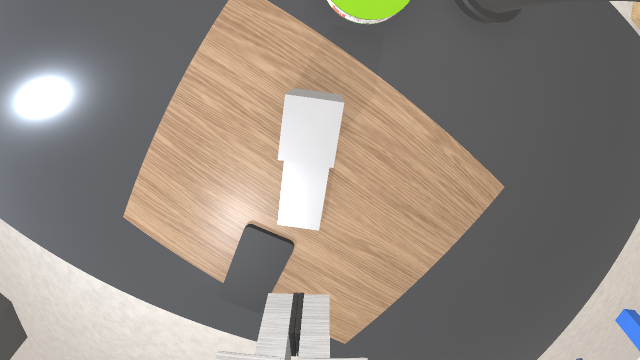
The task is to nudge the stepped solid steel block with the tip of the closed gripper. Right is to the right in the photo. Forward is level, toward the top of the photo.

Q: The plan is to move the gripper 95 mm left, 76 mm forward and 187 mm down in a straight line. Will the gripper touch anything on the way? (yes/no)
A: no
